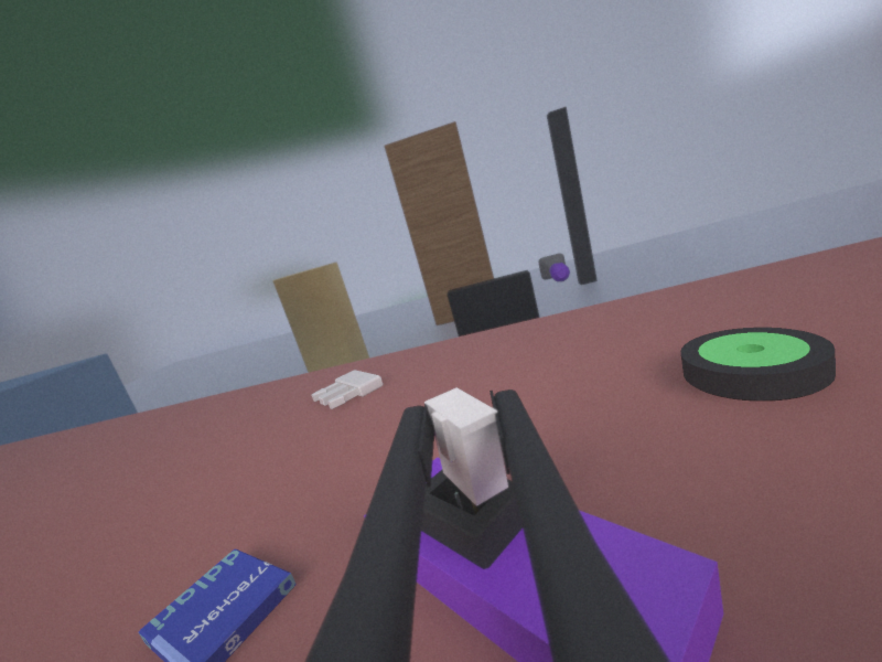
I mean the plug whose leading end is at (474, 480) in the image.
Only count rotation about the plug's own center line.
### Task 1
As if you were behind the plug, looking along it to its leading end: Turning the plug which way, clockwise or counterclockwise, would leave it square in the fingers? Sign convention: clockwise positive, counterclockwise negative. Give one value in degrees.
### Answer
+29.9
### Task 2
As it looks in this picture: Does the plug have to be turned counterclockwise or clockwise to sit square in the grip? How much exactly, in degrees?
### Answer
clockwise, 29.9°
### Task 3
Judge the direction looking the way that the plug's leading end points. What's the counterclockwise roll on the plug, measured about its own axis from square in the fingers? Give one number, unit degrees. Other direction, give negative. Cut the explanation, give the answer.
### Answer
+29.9
